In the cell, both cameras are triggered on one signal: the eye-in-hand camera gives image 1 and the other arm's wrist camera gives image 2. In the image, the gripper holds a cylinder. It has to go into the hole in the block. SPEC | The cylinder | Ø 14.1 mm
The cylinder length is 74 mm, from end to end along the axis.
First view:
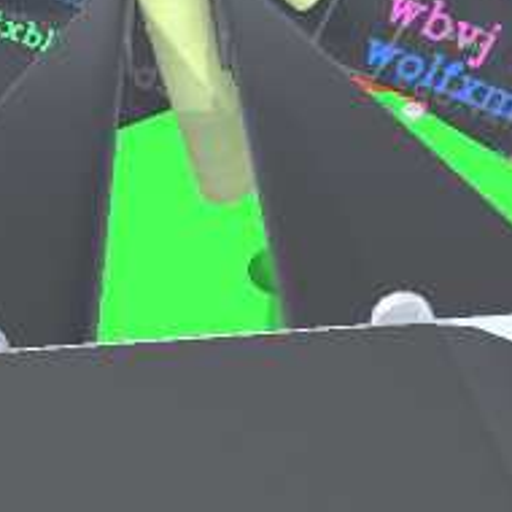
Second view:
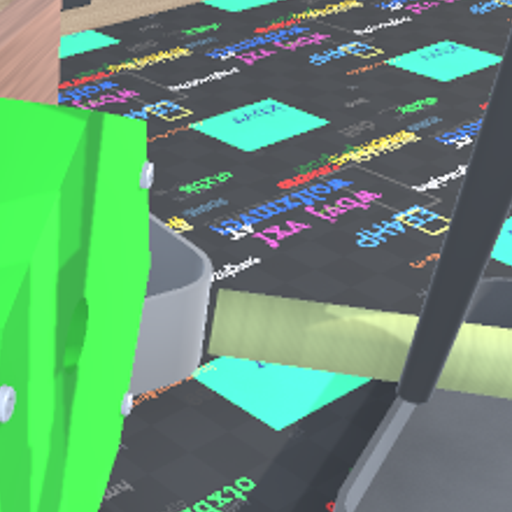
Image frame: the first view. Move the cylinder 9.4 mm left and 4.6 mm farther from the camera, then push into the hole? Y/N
No. That move goes the wrong way. Swing the cylinder's rear end 7° right, pivoting on its tip. Move the cylinder 9.4 mm right and 4.6 mm farther from the camera. Then push it straight in.
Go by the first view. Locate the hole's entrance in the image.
(284, 267)
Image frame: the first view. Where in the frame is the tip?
(230, 183)
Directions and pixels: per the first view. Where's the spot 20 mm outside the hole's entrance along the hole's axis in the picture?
(274, 194)
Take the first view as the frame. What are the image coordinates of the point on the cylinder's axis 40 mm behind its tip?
(180, 20)
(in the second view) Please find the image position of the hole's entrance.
(76, 336)
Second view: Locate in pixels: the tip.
(213, 321)
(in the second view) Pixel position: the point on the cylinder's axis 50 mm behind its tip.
(455, 356)
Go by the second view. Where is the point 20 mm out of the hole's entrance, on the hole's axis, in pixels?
(166, 354)
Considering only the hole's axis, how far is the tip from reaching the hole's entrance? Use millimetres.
27.5 mm
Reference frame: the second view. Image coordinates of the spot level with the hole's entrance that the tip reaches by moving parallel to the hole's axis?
(90, 298)
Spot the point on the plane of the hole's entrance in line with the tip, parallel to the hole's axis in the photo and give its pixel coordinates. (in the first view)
(246, 287)
